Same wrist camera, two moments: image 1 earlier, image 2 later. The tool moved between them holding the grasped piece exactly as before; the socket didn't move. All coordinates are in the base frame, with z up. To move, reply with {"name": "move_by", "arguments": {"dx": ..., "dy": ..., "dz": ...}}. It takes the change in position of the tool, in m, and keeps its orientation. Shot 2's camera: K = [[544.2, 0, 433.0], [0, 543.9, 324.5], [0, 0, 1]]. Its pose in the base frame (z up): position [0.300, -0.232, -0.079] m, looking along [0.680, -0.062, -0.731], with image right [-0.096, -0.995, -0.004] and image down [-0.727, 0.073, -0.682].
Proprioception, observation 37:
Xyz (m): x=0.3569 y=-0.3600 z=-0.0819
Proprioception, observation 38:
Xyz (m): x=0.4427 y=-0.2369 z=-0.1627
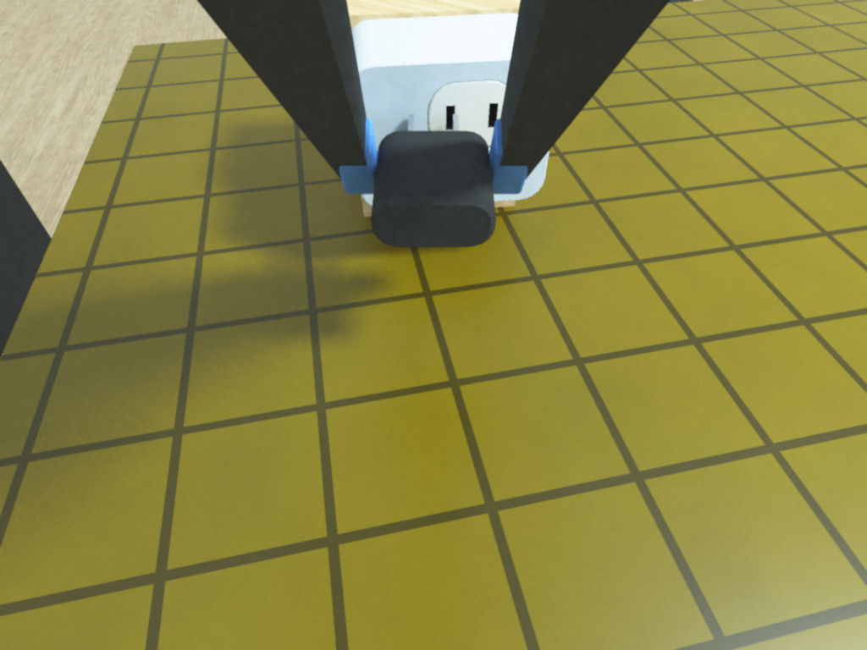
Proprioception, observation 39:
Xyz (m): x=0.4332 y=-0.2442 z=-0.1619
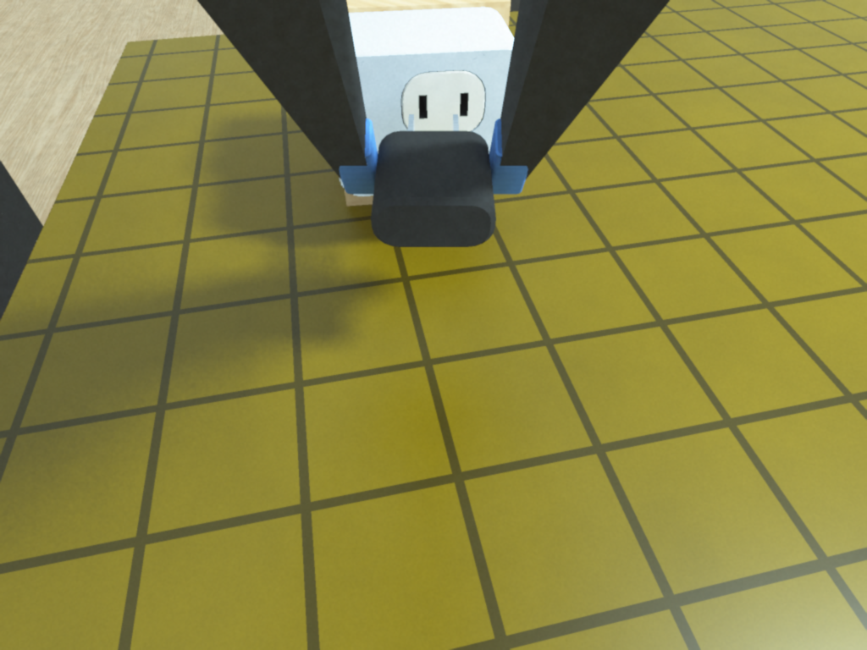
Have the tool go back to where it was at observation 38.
{"name": "move_by", "arguments": {"dx": 0.0095, "dy": 0.0073, "dz": -0.0008}}
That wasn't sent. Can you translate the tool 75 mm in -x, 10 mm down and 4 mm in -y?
{"name": "move_by", "arguments": {"dx": -0.0750, "dy": -0.0040, "dz": -0.0100}}
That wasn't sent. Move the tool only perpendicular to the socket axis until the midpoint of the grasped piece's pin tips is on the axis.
{"name": "move_by", "arguments": {"dx": 0.0001, "dy": -0.0044, "dz": 0.0000}}
